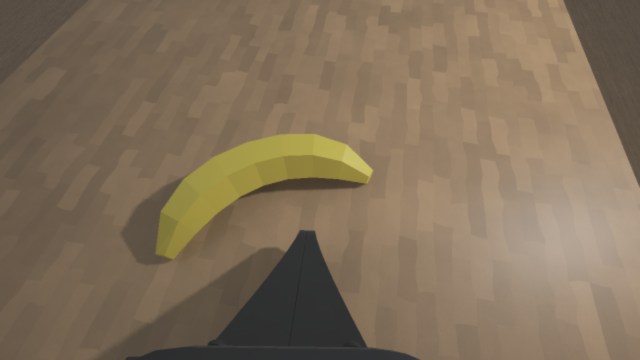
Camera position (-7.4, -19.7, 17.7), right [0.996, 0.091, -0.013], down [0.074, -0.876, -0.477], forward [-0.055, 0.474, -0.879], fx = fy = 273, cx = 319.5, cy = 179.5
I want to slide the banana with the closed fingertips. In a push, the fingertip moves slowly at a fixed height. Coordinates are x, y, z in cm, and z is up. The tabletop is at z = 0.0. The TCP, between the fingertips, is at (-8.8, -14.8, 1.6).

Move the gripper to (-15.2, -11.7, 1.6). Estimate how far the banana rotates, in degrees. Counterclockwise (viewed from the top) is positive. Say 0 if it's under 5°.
-16
